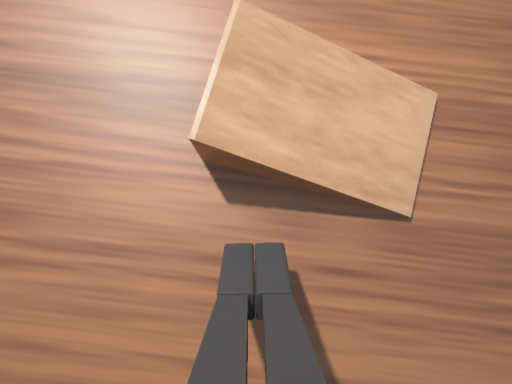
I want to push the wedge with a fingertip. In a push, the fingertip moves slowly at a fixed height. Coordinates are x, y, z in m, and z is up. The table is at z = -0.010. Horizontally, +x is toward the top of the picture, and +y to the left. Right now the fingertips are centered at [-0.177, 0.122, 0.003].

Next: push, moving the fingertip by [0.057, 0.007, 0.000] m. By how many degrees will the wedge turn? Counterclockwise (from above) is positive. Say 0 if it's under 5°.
-26
